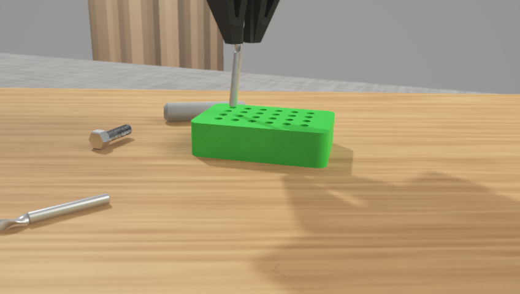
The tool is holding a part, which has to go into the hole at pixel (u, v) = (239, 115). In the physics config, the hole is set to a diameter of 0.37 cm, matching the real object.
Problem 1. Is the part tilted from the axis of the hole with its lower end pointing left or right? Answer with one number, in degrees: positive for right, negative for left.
-5
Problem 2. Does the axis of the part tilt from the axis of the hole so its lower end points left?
Yes
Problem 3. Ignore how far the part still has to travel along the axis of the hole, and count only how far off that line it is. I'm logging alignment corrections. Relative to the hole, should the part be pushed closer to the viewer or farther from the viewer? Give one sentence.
It should be pushed closer to the viewer.
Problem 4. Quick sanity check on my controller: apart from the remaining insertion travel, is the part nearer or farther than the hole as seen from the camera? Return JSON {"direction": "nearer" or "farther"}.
{"direction": "farther"}
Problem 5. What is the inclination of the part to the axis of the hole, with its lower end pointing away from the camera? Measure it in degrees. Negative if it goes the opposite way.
-3
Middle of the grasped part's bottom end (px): (232, 106)
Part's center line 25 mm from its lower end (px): (238, 49)
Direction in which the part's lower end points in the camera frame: [-0.11, 0.96, 0.26]
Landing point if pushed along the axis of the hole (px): (232, 113)
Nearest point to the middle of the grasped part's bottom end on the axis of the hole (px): (239, 108)
